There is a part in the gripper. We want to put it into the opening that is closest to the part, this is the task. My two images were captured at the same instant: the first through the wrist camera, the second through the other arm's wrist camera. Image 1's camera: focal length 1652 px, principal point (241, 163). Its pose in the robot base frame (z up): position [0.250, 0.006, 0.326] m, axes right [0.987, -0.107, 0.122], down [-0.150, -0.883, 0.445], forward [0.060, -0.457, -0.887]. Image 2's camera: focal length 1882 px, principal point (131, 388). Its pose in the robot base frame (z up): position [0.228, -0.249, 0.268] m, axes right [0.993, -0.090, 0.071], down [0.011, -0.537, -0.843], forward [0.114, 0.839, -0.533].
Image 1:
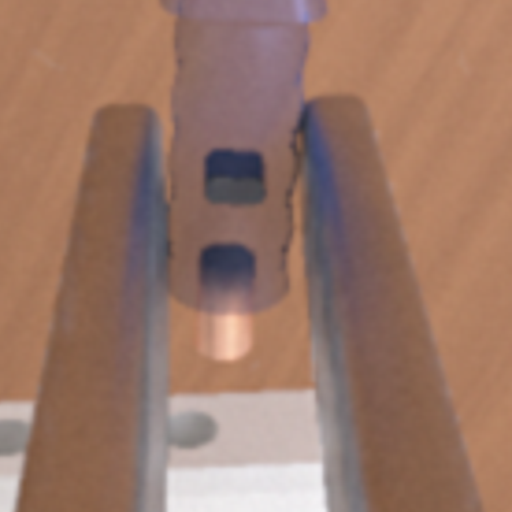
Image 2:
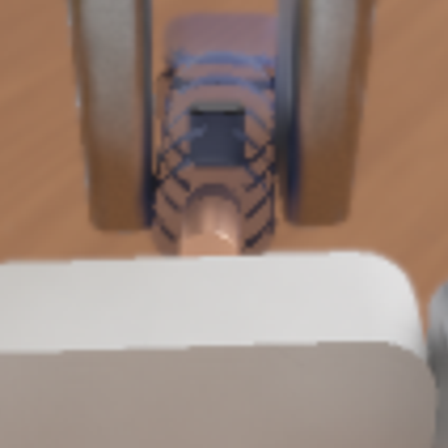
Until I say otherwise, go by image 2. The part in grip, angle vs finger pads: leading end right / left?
left
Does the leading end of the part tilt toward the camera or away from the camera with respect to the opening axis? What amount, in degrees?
4° toward
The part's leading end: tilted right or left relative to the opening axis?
left
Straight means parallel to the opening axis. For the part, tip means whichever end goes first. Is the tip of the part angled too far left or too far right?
Too far left
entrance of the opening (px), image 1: (189, 429)
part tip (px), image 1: (222, 345)
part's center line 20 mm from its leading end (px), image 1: (232, 174)
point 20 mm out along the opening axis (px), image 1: (179, 274)
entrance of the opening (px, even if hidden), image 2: (172, 325)
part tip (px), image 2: (208, 258)
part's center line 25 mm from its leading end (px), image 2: (218, 148)
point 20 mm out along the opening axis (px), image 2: (164, 214)
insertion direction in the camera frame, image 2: [0.02, 0.58, -0.81]
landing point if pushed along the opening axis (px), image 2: (215, 322)
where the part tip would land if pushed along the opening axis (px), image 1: (226, 428)
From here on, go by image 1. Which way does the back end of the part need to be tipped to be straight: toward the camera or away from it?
The back end needs to be tipped toward the camera.
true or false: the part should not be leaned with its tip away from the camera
false
